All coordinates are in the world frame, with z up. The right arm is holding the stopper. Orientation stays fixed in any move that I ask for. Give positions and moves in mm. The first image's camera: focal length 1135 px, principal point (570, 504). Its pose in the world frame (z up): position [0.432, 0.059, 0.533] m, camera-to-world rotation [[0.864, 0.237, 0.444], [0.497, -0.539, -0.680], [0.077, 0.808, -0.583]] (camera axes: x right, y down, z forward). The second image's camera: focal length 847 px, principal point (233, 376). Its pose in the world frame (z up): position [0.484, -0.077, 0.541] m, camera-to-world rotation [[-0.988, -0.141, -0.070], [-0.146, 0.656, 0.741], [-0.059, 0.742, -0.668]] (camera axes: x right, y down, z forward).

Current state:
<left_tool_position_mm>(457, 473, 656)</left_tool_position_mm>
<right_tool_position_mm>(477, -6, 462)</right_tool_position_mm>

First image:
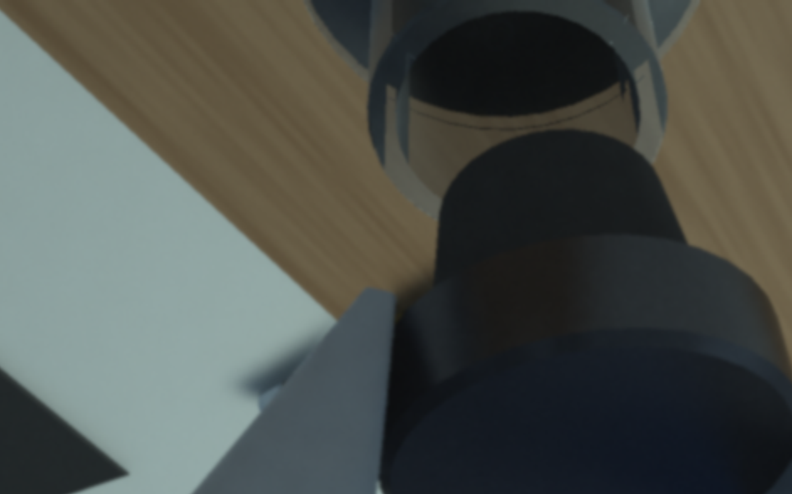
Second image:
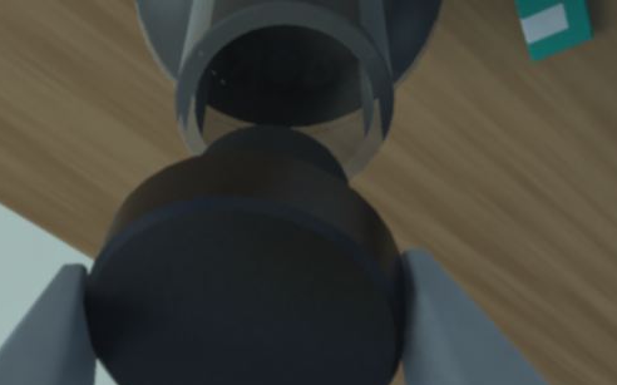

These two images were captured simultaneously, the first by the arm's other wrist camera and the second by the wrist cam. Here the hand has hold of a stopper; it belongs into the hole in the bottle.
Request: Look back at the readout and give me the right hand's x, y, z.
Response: (477, -6, 462)
